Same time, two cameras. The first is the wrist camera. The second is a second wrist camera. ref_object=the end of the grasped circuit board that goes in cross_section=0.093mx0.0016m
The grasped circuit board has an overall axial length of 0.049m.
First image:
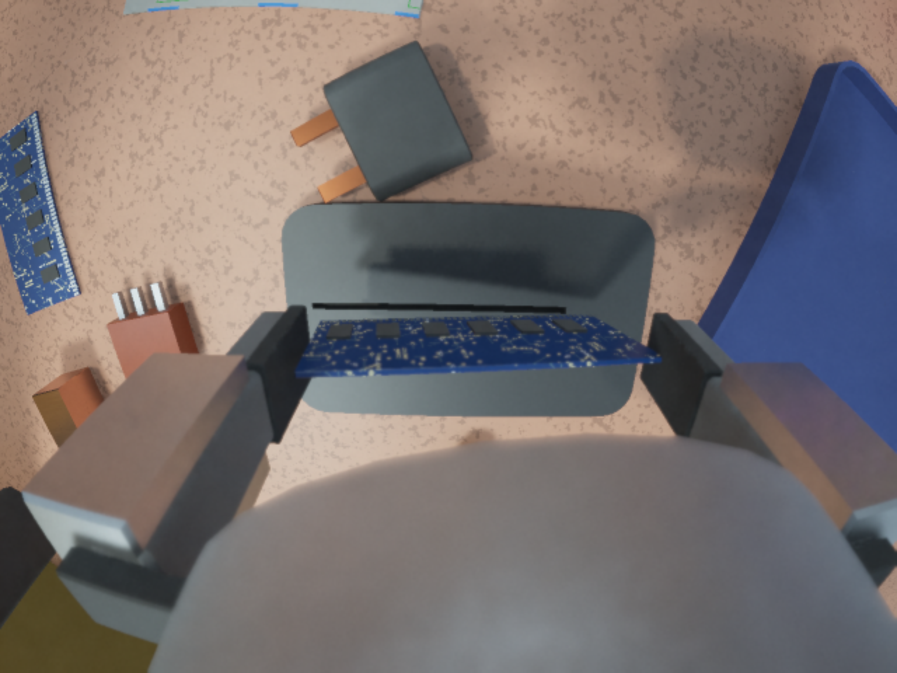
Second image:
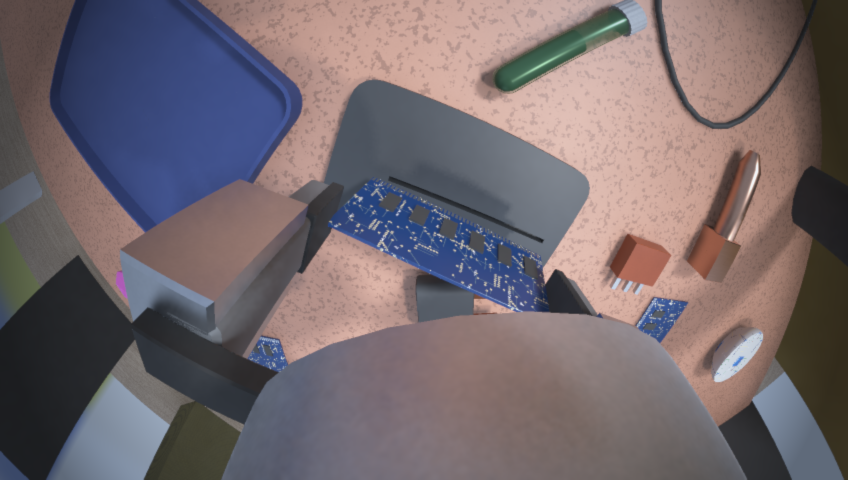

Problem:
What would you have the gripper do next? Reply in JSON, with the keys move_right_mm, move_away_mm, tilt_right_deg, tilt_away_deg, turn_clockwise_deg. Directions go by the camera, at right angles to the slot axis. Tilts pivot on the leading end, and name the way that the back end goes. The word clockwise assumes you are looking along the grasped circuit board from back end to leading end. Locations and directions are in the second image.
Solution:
{"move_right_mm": 6.9, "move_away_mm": 4.2, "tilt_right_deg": 10, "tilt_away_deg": 0, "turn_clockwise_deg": 0}
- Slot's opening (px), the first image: (438, 307)
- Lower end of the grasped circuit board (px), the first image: (461, 319)
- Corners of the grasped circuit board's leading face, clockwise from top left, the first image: (327, 320), (583, 314), (583, 318), (327, 324)
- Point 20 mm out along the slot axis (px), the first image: (436, 326)
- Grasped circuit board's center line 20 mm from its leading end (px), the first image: (472, 335)
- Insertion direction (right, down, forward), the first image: [0.01, -0.36, 0.93]
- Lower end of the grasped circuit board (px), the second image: (459, 217)
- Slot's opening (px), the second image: (471, 211)
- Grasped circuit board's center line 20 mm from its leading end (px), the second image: (453, 237)
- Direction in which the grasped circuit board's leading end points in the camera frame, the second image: [0.21, -0.52, 0.83]
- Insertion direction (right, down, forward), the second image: [0.04, -0.50, 0.87]
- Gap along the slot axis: 13.9 mm
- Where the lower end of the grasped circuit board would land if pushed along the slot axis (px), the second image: (457, 206)
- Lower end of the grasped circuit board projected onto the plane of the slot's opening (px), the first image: (460, 306)
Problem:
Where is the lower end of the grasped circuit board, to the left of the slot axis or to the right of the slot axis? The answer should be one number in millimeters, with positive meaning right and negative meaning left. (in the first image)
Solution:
8.0
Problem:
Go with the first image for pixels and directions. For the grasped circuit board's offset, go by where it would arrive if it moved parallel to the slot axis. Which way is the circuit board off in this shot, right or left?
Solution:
It's off to the right.
